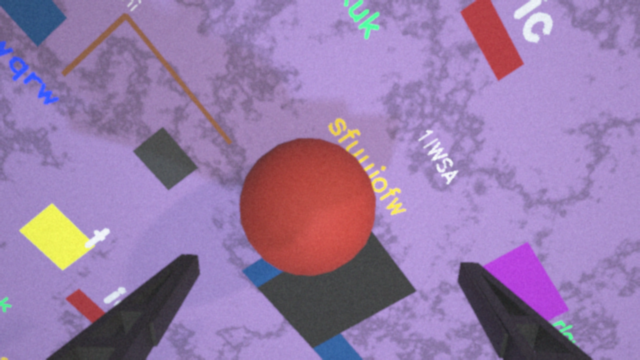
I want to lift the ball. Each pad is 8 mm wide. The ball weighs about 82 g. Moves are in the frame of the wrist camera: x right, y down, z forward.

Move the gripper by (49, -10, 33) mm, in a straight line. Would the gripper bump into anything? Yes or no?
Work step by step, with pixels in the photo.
Path of the gripper's tip: (327, 267) to (439, 225)
Height above the table: 83 mm to 46 mm
After 34 mm, a finger hits the ball at (283, 233).
Answer: Yes
